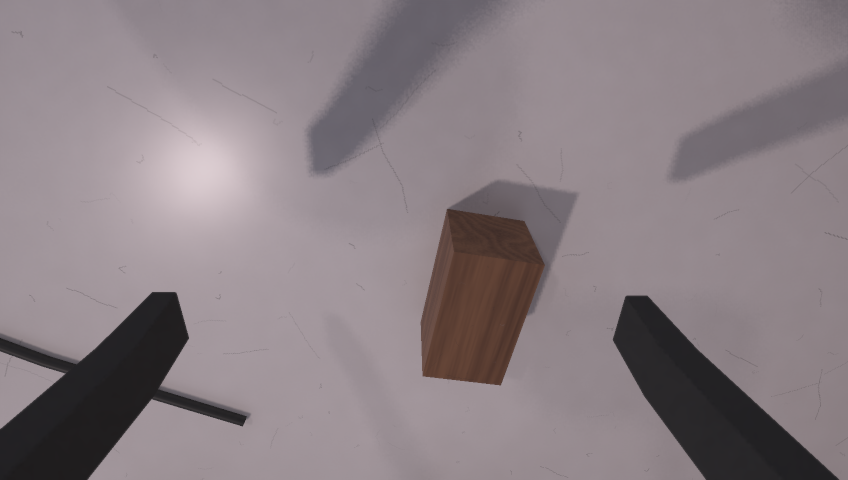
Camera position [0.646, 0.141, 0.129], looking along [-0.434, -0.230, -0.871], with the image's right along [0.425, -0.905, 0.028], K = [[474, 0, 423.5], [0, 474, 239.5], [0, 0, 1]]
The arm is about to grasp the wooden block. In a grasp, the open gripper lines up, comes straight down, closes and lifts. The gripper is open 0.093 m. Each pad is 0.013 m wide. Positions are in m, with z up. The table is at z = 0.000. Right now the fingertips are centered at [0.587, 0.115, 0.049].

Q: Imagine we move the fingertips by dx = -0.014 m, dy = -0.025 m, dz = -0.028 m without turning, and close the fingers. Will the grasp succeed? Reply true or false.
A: true
